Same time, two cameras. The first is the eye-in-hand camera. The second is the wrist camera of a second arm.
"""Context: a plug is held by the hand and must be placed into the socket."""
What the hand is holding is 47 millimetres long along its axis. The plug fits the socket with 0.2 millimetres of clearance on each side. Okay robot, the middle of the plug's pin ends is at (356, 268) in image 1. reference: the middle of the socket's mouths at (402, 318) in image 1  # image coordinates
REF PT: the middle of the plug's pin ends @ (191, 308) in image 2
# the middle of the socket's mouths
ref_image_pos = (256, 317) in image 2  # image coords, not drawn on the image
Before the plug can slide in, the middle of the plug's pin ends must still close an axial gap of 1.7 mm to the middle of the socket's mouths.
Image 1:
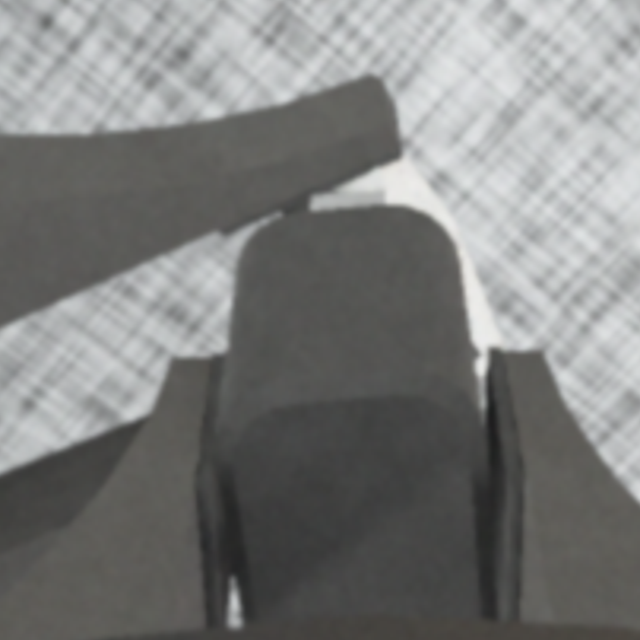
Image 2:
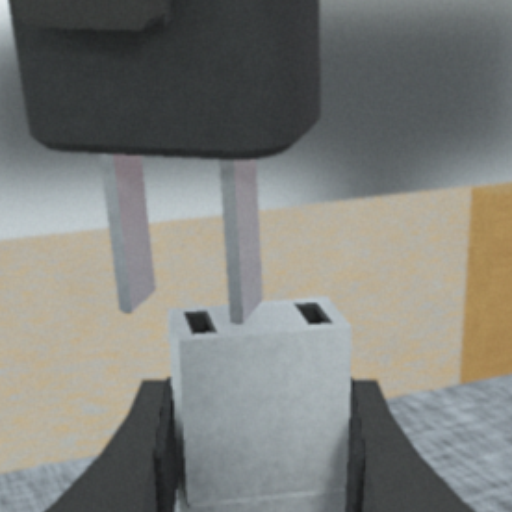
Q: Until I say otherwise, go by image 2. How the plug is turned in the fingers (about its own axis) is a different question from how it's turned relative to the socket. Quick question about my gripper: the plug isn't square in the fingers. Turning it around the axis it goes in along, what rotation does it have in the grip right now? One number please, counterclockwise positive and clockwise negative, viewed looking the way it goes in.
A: 4°
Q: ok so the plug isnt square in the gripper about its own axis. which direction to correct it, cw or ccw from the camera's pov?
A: cw
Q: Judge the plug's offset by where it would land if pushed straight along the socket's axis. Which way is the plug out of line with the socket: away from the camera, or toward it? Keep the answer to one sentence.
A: It is out of line toward the camera.
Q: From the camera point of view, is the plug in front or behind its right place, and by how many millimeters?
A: In front, 1.2 mm
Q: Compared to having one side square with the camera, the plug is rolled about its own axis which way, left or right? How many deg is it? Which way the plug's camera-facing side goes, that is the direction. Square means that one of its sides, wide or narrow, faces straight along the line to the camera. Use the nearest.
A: Left, 24 degrees
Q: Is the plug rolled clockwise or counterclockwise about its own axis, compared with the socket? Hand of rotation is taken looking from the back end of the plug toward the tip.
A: Clockwise
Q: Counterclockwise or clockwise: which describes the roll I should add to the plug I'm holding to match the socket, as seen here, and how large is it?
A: Counterclockwise, 30°.
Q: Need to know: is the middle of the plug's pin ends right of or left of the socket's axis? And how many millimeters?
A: Left, 7.1 mm
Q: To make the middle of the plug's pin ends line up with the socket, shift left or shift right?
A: Right
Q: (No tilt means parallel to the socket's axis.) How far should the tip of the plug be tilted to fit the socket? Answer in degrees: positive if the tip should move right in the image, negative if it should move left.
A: -2°
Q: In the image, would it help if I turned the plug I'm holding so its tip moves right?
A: No
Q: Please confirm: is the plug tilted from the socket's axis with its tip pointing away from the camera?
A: Yes
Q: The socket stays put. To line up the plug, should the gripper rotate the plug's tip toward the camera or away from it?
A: Rotate the tip 5° toward the camera.
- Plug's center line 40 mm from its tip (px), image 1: (362, 515)
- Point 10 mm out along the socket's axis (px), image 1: (417, 368)
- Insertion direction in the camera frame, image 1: [-0.11, -0.52, 0.85]
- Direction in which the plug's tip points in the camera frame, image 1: [-0.02, -0.53, 0.85]
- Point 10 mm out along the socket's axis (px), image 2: (255, 227)
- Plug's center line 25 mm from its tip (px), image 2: (170, 66)
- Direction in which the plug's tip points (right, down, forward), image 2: [0.05, 0.85, 0.53]
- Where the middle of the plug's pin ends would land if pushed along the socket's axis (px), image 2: (192, 323)
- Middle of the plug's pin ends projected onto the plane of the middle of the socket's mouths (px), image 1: (354, 260)
